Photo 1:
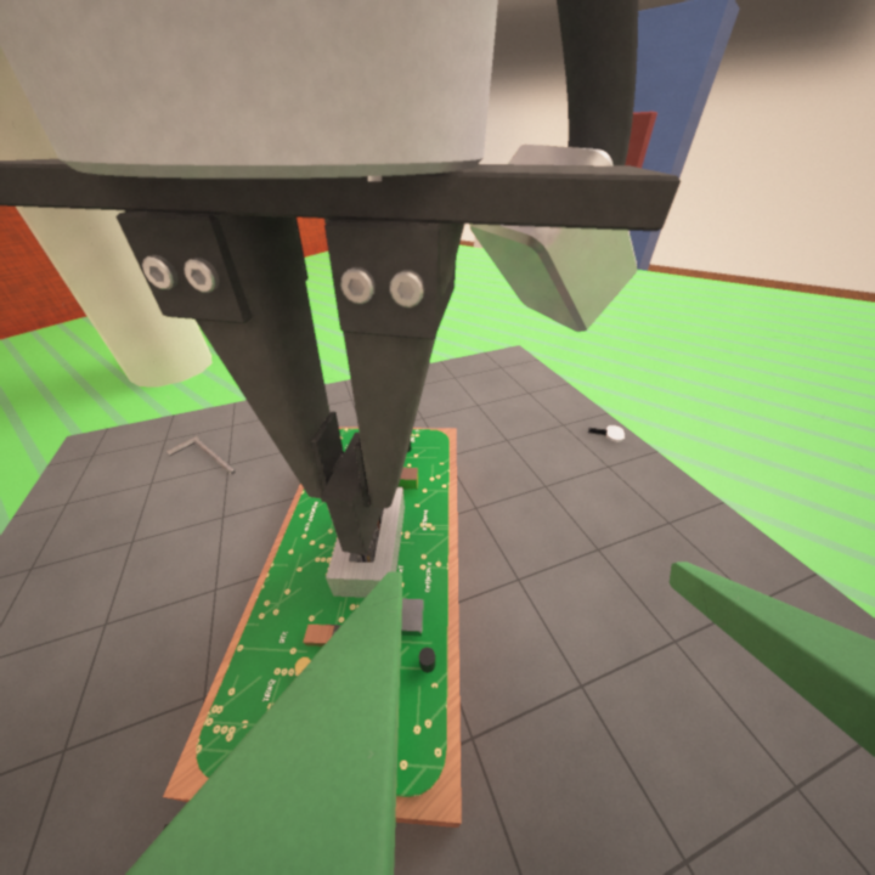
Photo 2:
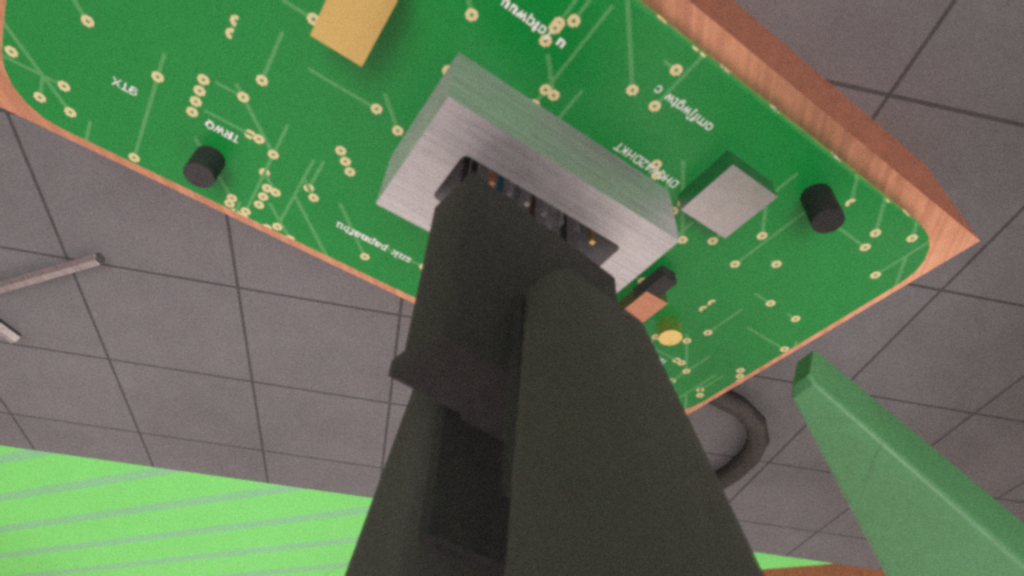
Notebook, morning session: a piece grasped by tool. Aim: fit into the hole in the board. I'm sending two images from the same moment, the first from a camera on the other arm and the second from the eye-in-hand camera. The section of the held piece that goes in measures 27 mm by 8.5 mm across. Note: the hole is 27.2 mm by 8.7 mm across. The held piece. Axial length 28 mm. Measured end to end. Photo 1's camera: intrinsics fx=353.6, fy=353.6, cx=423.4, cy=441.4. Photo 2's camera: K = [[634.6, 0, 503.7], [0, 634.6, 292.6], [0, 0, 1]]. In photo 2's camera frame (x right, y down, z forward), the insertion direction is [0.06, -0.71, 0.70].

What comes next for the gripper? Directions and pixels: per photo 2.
Turn the piece 7° anticlockwise, as seen from its rear end. Then slide it straight in.
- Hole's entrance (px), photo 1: [368, 528]
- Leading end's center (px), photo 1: [366, 520]
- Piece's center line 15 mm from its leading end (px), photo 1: [360, 491]
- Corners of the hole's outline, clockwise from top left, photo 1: [363, 498], [385, 499], [374, 563], [348, 562]
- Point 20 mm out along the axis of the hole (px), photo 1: [359, 490]
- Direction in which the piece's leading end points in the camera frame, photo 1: [0.03, 0.76, 0.65]
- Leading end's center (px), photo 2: [528, 244]
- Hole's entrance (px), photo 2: [529, 222]
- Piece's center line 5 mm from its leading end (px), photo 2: [527, 269]
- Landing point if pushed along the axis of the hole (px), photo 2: [529, 222]
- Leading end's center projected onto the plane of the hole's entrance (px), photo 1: [368, 528]
